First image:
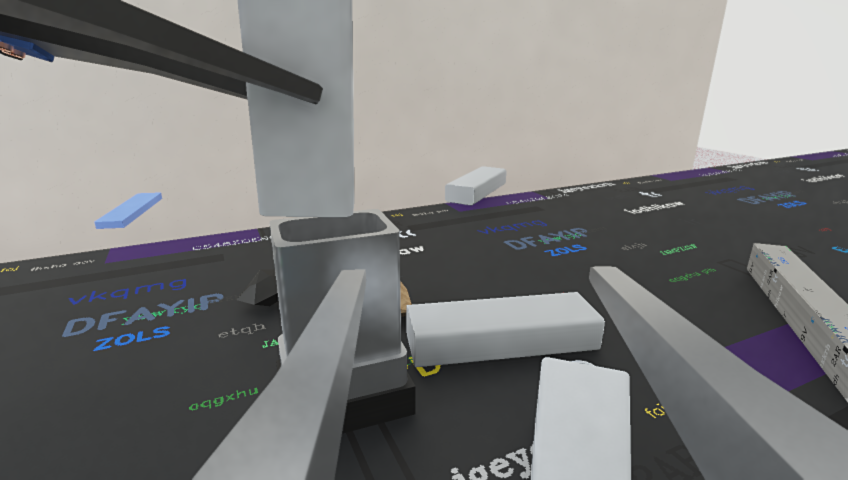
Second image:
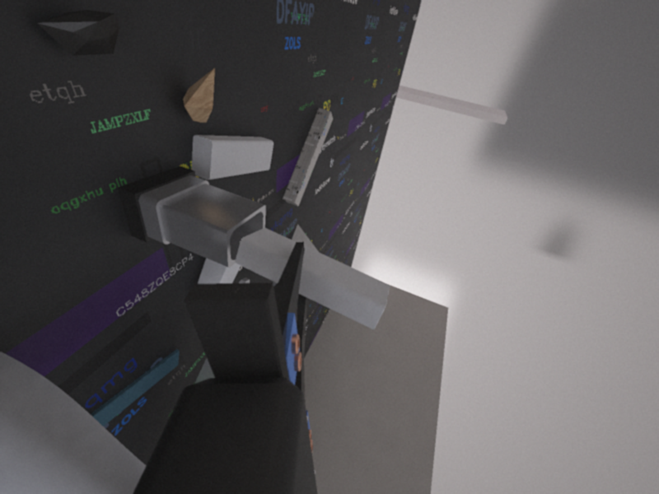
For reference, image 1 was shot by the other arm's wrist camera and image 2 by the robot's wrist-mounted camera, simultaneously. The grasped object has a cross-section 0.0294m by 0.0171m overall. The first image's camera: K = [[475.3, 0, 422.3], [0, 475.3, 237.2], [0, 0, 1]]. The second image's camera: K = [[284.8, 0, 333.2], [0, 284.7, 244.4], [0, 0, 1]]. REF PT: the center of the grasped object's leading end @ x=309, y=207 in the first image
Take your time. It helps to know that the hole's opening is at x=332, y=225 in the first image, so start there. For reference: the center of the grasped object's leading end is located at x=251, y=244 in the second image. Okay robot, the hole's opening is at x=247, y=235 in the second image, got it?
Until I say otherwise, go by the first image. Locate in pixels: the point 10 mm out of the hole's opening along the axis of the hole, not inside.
x=330, y=197
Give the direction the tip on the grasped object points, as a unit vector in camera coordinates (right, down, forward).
[-0.05, 0.90, 0.43]
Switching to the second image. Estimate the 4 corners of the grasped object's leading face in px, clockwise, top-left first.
x=240, y=238, x=266, y=226, x=259, y=249, x=234, y=264
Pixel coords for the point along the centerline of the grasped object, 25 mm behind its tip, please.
x=287, y=261
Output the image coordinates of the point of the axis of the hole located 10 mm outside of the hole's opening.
x=261, y=240
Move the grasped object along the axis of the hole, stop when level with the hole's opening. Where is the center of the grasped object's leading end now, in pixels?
x=240, y=240
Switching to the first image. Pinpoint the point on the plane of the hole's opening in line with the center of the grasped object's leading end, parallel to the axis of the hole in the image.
x=310, y=228
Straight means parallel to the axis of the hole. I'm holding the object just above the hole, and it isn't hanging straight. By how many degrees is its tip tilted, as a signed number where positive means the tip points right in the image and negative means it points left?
-2°
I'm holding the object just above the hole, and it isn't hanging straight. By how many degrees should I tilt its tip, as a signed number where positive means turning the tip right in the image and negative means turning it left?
2°
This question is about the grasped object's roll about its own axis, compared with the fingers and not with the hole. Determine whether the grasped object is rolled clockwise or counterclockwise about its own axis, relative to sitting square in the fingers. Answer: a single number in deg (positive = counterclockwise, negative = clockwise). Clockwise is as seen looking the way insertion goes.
-16
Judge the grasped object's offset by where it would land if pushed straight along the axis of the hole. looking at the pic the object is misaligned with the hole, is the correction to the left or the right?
to the right
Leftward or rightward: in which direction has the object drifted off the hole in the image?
Leftward
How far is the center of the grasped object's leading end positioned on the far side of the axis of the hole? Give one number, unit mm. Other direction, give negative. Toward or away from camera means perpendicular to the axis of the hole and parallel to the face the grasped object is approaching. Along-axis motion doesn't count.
-0.7
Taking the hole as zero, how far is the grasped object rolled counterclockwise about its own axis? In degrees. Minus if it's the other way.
-16
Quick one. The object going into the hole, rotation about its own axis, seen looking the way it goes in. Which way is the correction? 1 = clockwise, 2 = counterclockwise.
2
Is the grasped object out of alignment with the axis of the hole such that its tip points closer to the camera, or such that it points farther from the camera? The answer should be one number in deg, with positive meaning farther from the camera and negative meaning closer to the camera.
5
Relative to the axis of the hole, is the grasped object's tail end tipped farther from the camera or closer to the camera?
Closer
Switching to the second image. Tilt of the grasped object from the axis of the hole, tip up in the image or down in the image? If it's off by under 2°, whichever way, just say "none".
Up
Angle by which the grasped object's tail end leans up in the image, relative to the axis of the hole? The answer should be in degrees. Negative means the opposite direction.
-3
